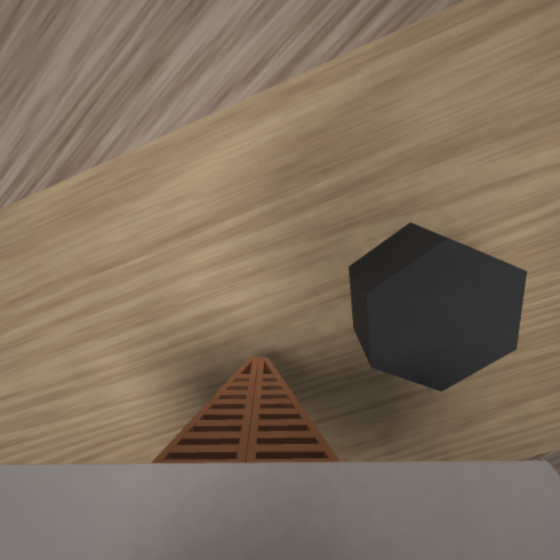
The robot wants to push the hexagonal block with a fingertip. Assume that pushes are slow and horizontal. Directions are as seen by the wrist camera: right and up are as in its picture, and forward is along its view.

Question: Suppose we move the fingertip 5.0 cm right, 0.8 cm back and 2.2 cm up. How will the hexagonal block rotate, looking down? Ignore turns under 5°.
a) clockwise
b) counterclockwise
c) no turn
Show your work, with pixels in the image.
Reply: The push goes from [259, 368] to [382, 319].
In the image, it goes mostly right.
The center of mass is at [425, 304].
The push's line passes through the center of mass.
Pushing right, through the center of mass, slides it with almost no turn.
Answer: c
